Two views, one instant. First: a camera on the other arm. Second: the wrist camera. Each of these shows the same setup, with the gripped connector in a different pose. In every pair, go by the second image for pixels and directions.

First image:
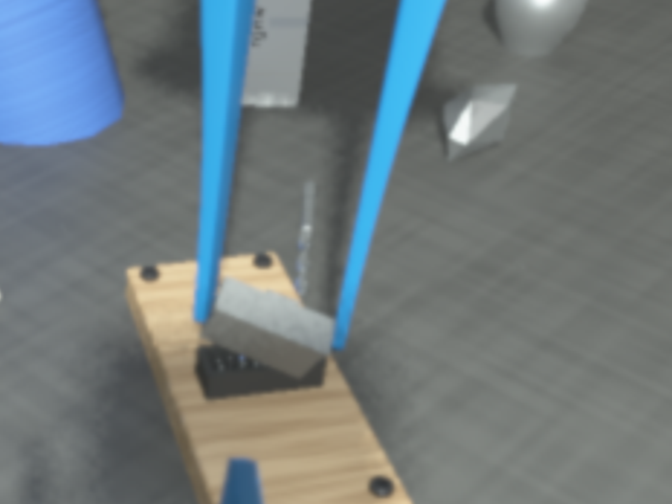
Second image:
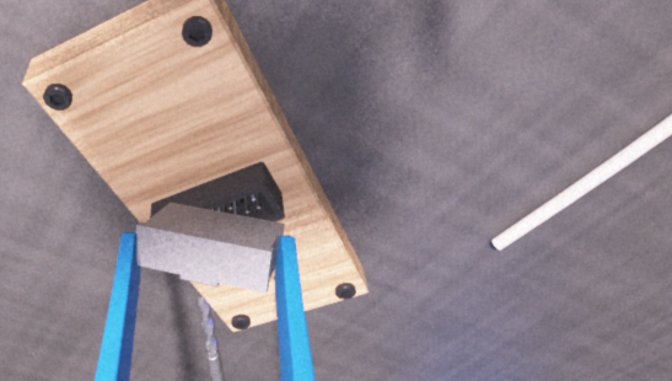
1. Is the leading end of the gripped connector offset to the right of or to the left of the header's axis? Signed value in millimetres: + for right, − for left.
2
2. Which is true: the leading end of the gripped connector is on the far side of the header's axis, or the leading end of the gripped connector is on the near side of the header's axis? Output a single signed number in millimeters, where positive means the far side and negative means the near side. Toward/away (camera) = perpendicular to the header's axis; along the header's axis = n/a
-4
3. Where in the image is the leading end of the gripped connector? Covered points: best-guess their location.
(224, 229)
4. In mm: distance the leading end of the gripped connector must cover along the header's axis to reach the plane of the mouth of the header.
6 mm

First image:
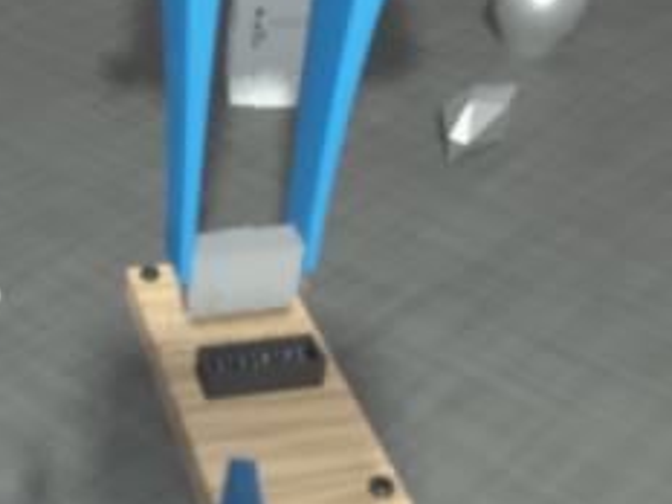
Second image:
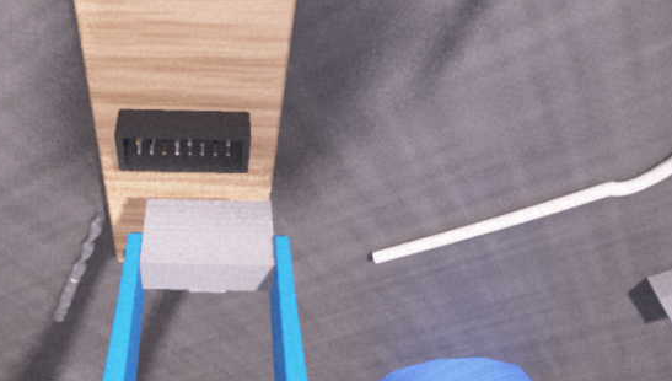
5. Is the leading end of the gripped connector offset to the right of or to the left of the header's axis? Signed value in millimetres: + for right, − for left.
6
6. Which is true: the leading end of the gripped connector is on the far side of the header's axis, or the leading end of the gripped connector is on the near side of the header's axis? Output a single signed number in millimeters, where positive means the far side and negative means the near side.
5
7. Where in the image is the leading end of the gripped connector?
(208, 212)
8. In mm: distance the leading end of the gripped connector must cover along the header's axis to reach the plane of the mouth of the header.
14 mm

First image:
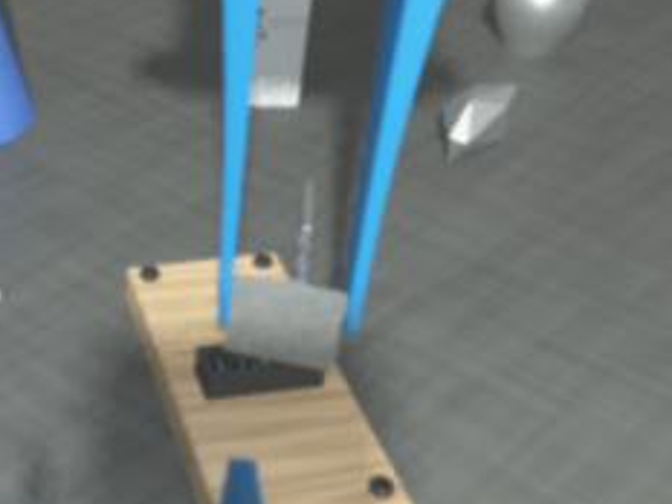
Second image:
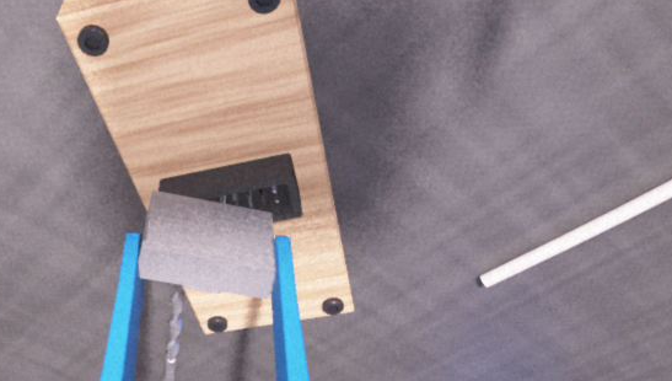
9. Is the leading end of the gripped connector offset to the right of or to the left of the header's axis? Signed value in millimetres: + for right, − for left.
-5
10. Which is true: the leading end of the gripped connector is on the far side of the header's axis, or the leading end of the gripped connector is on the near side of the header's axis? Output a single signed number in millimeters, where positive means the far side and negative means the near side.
1
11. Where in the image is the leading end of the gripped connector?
(208, 214)
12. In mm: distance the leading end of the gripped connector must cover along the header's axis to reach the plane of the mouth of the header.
0 mm

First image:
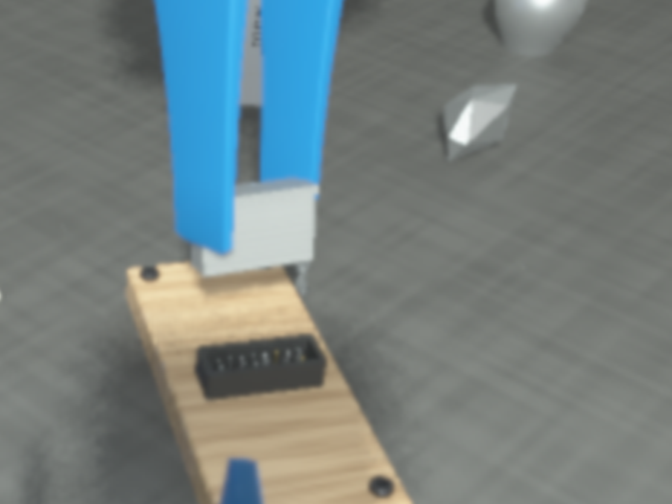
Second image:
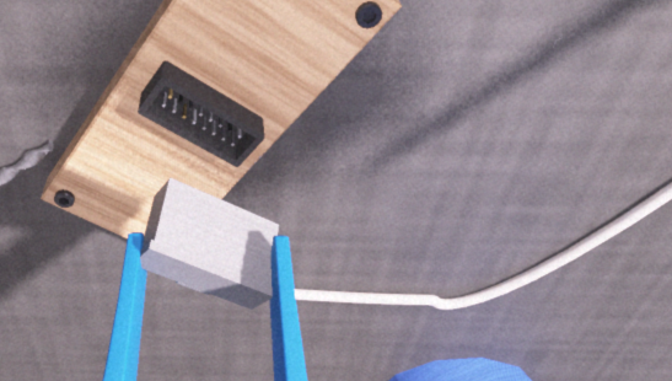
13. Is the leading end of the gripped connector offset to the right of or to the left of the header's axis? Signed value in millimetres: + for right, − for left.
4
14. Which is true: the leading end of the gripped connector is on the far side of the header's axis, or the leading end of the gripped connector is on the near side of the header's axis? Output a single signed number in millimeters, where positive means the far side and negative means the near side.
3
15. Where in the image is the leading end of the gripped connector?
(217, 209)
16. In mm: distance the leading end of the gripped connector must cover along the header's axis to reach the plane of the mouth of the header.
28 mm

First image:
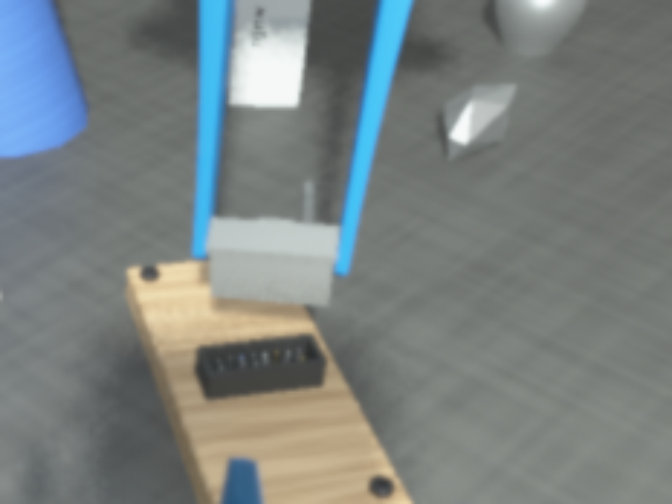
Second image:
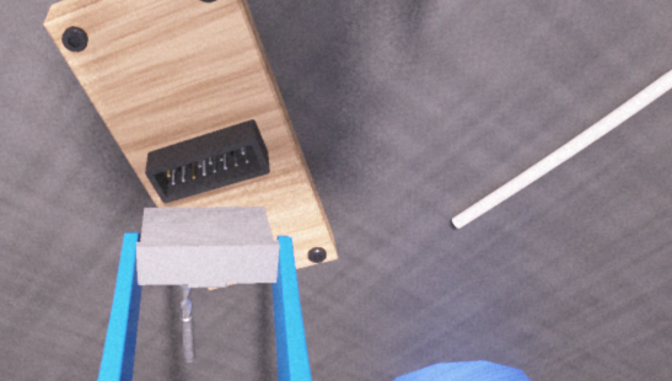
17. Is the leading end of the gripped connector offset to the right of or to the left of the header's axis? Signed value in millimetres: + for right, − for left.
0
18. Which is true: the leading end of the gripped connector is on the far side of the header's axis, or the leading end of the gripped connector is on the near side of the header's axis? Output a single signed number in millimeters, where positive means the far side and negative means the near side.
-5
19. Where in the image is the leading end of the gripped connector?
(204, 222)
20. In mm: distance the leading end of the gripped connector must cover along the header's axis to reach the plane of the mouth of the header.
24 mm

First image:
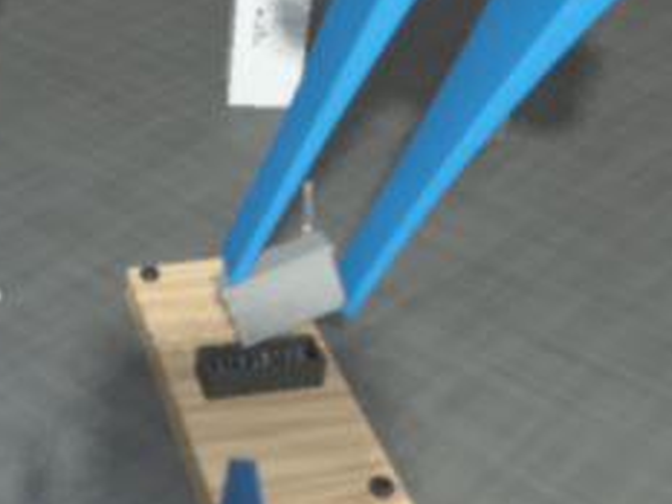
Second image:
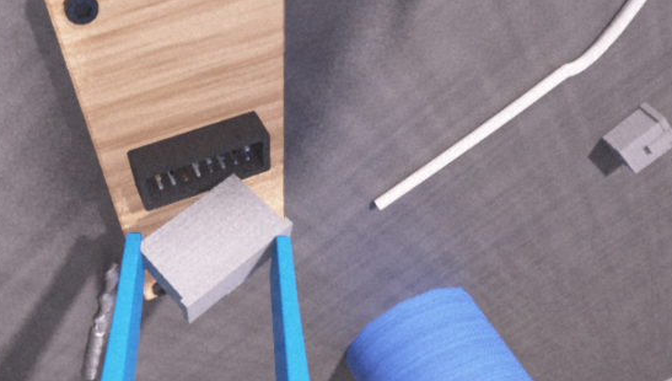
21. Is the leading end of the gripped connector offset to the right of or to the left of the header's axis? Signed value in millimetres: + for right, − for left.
-8
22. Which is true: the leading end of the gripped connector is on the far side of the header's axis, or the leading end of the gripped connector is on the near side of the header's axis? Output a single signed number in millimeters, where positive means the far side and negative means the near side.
2
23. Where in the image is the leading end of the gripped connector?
(186, 217)
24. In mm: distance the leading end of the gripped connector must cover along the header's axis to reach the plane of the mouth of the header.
7 mm
